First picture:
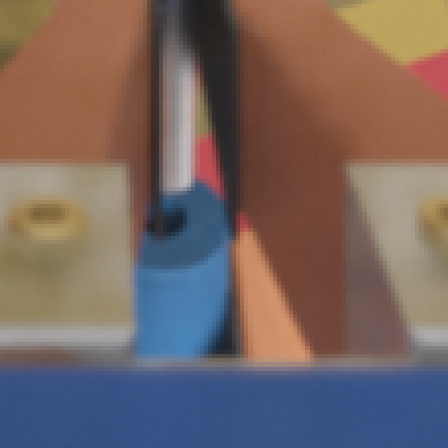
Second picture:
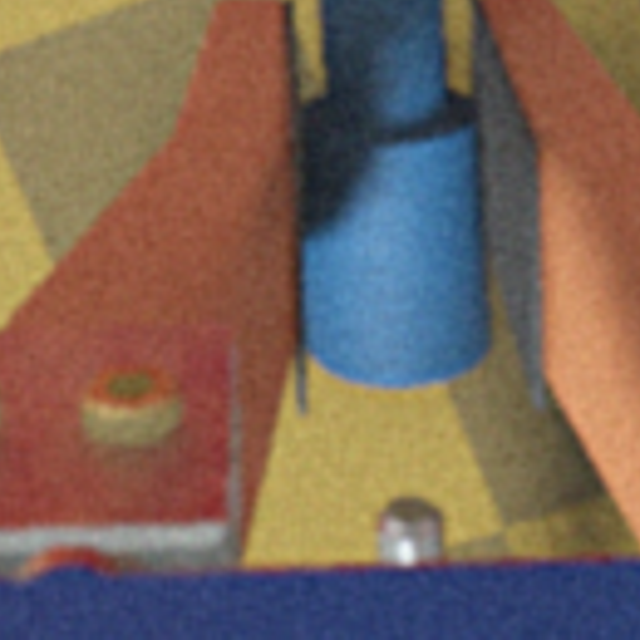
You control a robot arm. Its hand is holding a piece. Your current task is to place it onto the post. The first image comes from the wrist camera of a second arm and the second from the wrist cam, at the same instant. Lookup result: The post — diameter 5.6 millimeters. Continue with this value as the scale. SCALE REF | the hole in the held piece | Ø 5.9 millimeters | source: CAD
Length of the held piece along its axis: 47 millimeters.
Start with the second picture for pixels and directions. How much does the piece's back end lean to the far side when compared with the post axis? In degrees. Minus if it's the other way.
2

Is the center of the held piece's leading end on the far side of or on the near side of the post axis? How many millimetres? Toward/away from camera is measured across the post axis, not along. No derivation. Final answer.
5.6 mm to the far side

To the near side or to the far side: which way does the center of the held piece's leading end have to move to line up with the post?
Near side

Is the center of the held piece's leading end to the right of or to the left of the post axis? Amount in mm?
0.1 mm left
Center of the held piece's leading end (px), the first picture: (162, 217)
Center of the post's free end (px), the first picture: (168, 179)
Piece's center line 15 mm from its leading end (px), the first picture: (159, 317)
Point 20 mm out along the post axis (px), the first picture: (165, 325)
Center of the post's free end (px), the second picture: (409, 508)
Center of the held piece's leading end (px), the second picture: (399, 341)
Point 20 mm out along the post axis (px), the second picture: (395, 257)
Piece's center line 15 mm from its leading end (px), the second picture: (389, 158)
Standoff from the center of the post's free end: 10.4 mm
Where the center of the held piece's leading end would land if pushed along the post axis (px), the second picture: (406, 466)
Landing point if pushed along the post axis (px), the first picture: (163, 142)
